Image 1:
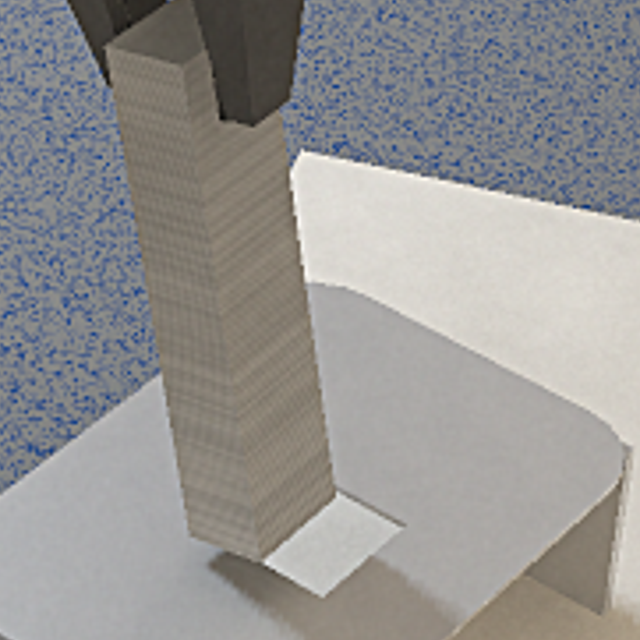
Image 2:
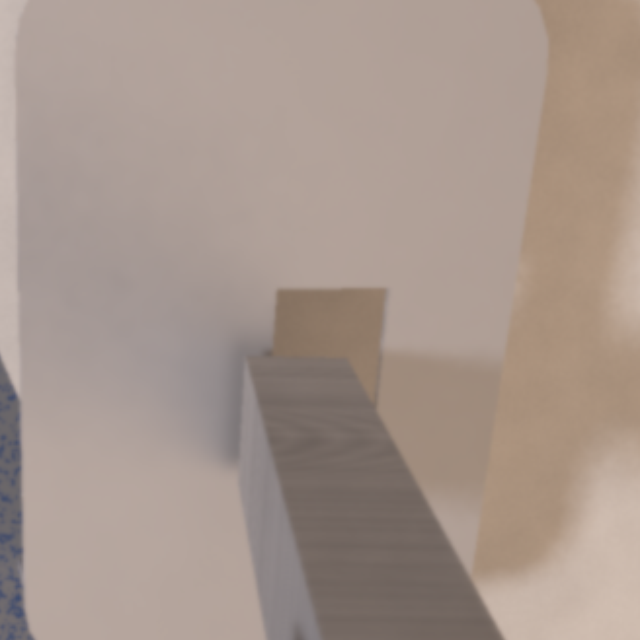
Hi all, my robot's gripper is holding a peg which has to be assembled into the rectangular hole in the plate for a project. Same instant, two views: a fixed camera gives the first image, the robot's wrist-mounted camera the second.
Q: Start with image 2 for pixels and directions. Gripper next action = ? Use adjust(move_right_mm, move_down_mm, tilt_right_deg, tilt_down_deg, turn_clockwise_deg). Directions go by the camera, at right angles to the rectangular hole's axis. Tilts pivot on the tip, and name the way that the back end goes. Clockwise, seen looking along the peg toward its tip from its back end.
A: adjust(8.4, -8.4, 12, -1, 0)
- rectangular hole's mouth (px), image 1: [322, 536]
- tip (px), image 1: [263, 517]
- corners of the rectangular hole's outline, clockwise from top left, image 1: [236, 548], [321, 477], [406, 524], [322, 597]
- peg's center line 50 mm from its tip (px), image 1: [228, 298]
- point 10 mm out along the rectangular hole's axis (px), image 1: [325, 498]
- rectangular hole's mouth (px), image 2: [327, 364]
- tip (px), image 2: [291, 422]
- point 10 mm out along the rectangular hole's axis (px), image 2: [346, 378]
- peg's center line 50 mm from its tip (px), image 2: [330, 537]
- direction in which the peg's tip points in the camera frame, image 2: [-0.01, -0.42, 0.91]
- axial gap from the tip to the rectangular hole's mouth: 6.2 mm
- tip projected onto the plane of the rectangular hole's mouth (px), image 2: [280, 412]
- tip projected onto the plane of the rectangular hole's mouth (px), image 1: [261, 540]
